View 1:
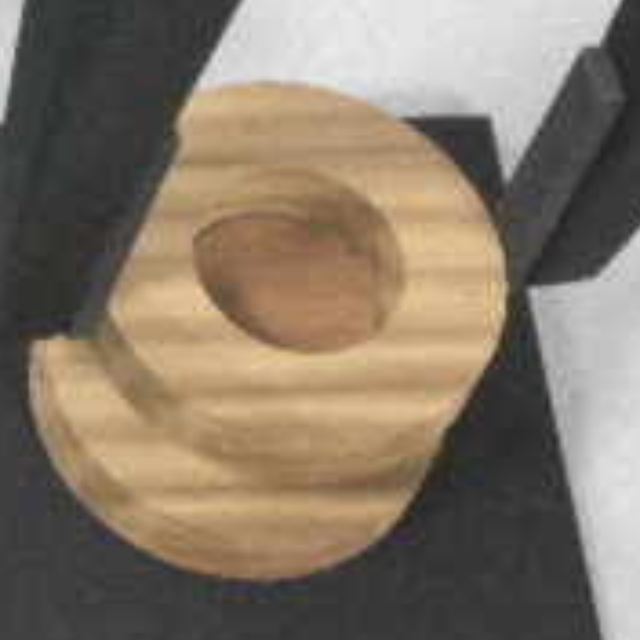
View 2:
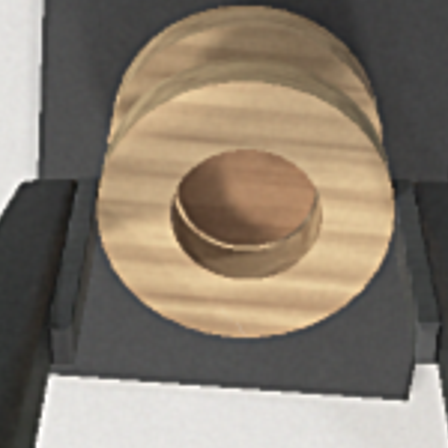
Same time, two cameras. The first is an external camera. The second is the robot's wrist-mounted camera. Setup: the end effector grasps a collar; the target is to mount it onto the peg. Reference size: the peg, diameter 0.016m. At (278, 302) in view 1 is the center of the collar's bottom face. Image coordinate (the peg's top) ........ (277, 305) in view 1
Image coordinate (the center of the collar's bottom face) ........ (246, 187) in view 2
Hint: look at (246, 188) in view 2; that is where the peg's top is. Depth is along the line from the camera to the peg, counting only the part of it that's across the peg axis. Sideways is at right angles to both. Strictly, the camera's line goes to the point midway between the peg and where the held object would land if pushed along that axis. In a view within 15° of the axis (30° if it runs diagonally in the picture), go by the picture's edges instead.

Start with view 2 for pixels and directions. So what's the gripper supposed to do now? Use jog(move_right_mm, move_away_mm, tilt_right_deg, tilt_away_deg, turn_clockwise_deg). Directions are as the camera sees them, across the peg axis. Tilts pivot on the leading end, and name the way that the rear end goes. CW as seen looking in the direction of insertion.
jog(-0.1, 0.1, 0, 0, 0)
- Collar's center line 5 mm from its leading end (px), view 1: (294, 269)
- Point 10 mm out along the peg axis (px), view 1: (310, 239)
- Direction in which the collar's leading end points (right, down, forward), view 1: [-0.09, 0.49, 0.86]
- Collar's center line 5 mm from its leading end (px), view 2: (246, 209)
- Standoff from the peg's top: 0.2 mm
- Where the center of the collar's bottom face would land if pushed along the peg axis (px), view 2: (246, 187)
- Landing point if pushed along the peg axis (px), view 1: (277, 303)
